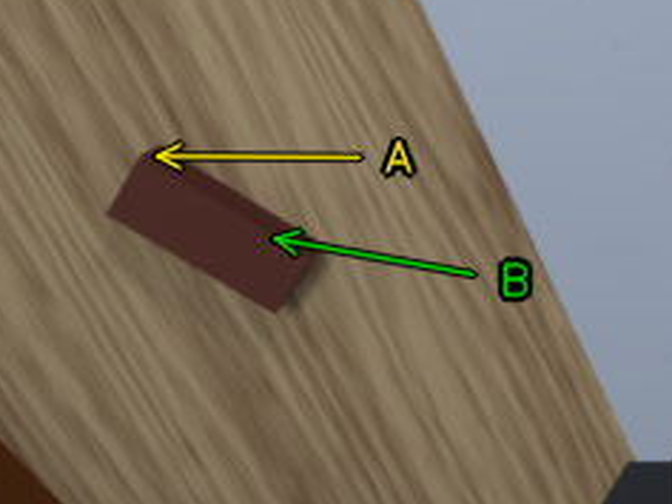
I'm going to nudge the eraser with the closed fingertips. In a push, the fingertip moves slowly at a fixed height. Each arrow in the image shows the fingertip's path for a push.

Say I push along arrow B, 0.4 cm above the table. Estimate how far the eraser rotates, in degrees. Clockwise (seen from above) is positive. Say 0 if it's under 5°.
0

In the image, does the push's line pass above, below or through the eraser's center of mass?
Through it

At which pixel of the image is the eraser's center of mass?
(217, 230)

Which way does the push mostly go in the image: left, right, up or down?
left
